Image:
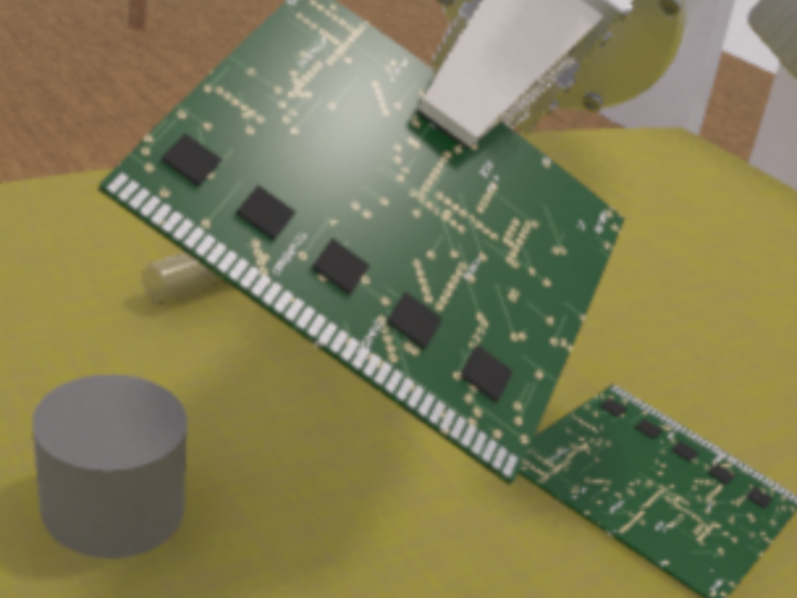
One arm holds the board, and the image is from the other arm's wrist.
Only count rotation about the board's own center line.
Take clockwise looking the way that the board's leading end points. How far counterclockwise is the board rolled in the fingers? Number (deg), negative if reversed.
4
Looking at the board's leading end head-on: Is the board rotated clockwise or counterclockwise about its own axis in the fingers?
Clockwise
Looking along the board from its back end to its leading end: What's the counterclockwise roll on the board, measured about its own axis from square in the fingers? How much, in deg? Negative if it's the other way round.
4
